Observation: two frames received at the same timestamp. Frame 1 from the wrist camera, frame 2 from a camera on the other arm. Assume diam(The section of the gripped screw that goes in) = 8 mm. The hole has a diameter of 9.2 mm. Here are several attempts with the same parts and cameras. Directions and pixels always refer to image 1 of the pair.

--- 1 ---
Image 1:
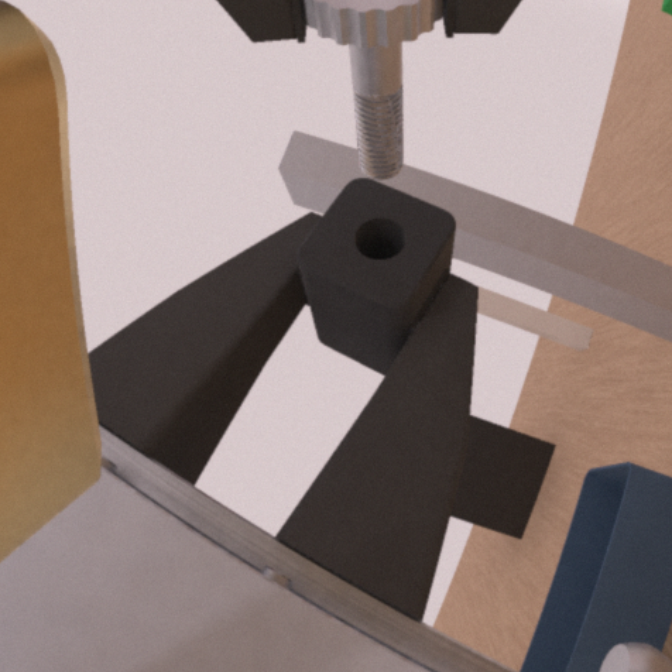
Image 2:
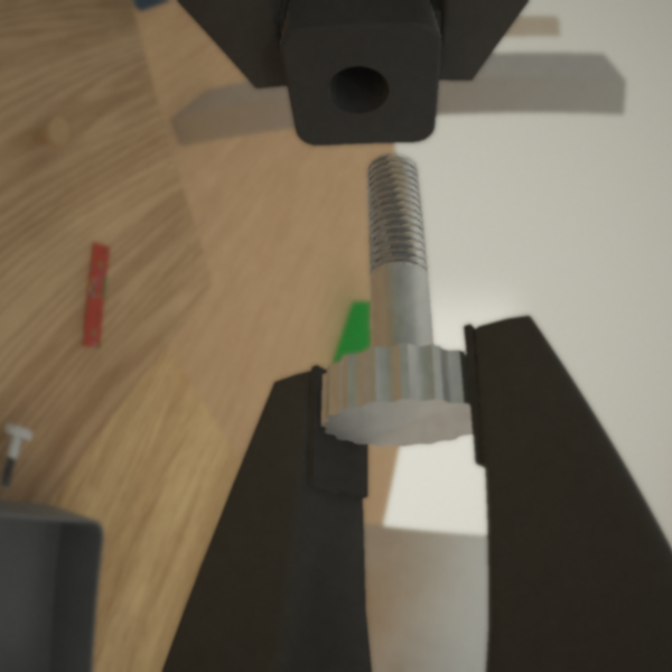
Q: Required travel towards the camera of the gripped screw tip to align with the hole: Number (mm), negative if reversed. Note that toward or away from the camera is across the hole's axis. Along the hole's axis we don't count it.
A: 10.2

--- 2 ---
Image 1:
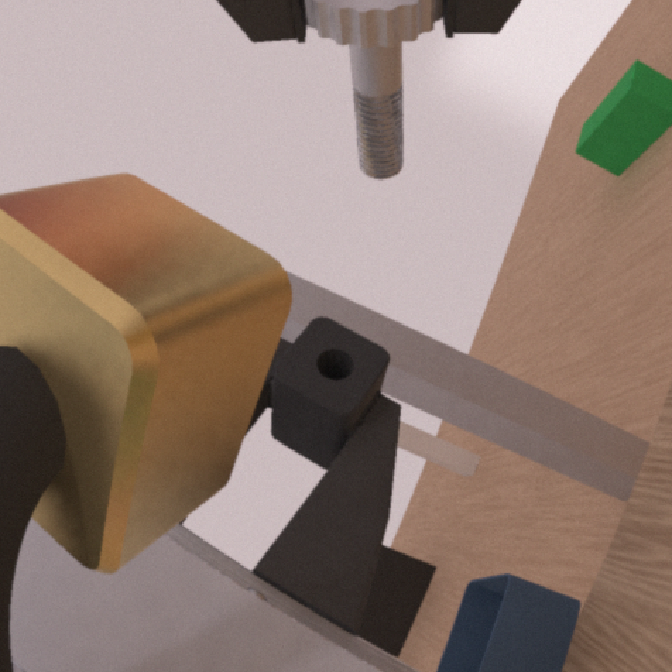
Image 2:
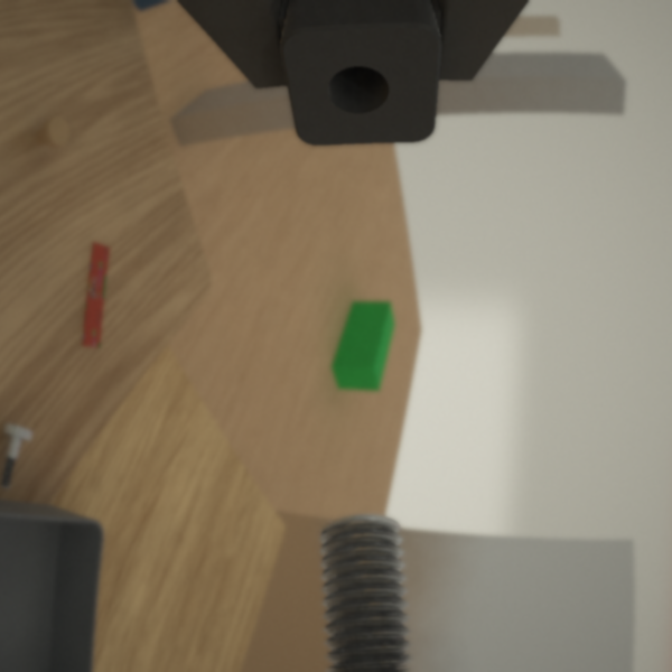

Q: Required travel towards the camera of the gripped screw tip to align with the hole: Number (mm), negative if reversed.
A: 2.5

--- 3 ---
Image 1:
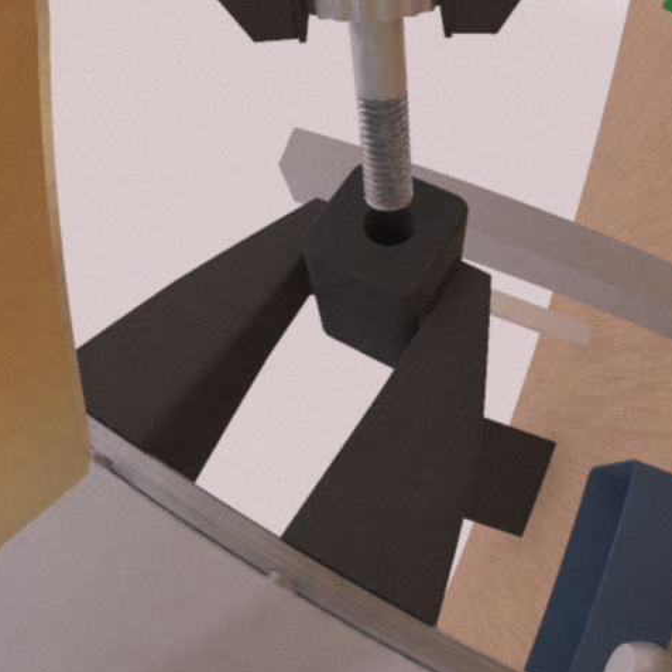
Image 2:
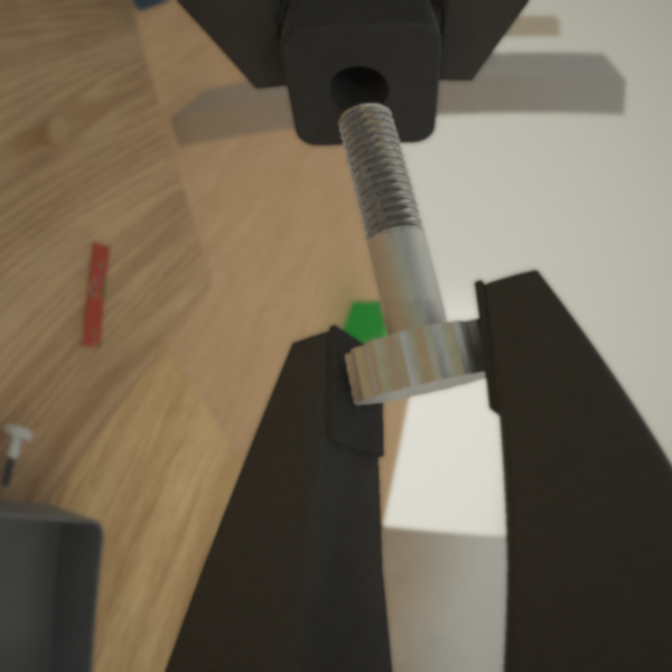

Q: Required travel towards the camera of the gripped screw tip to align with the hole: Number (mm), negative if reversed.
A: 1.5

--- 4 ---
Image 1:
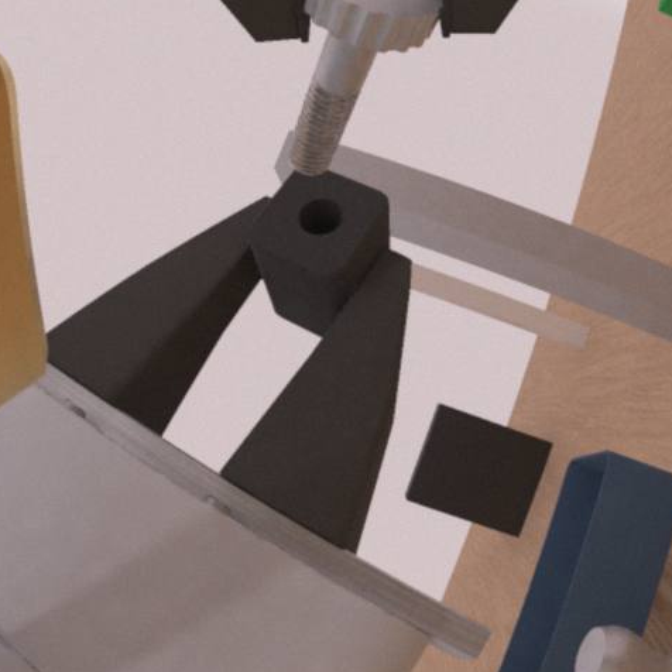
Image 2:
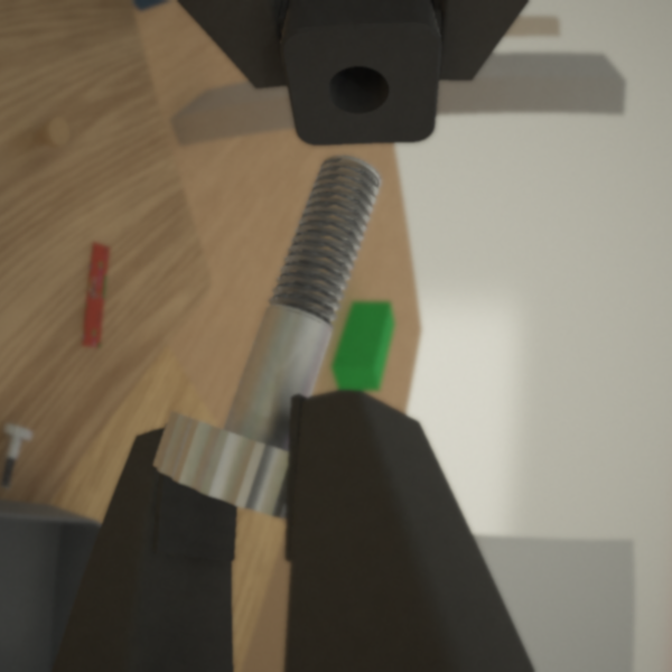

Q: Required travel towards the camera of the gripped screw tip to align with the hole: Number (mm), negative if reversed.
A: -1.9

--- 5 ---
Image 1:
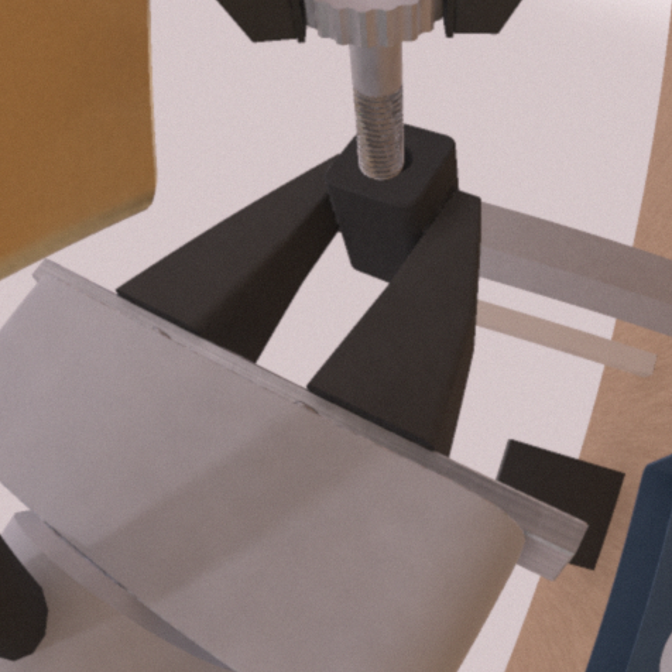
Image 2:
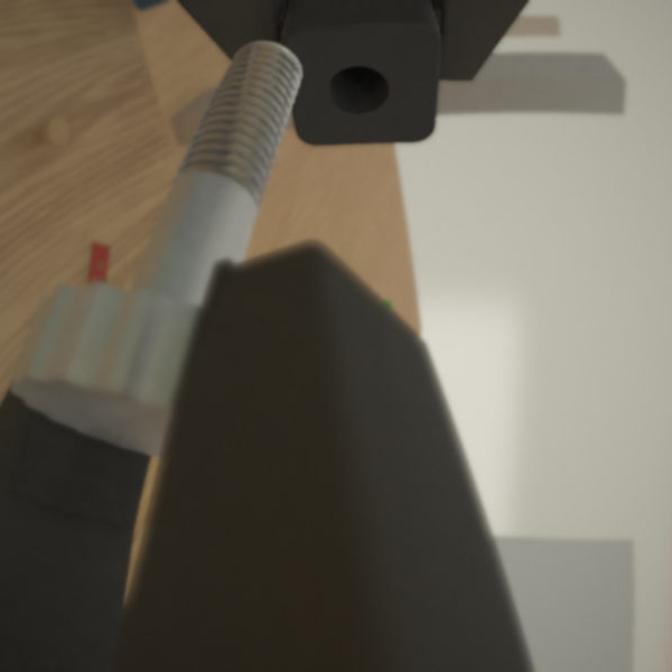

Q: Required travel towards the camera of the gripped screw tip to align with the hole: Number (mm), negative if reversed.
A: -18.4

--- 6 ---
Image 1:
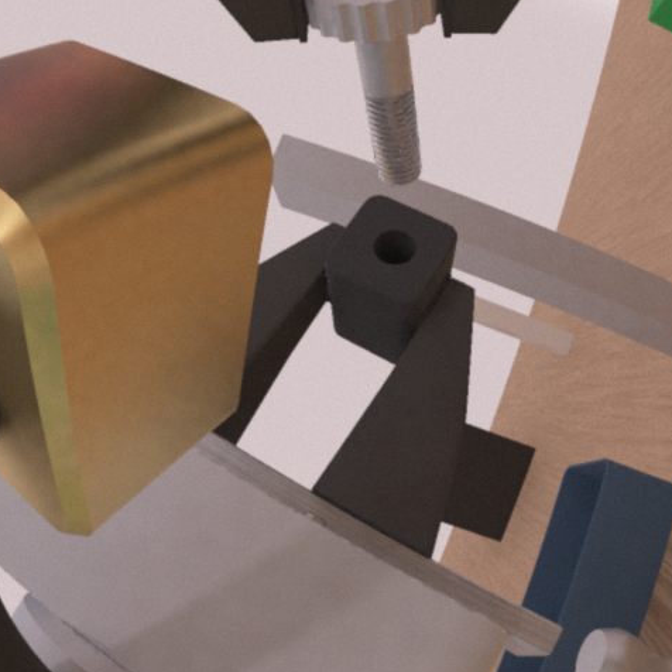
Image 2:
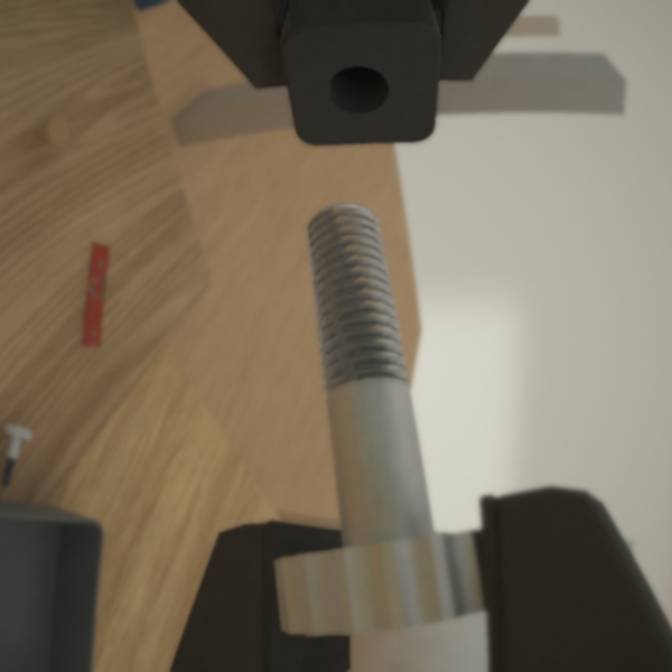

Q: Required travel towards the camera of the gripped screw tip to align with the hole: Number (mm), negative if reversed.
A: -3.7
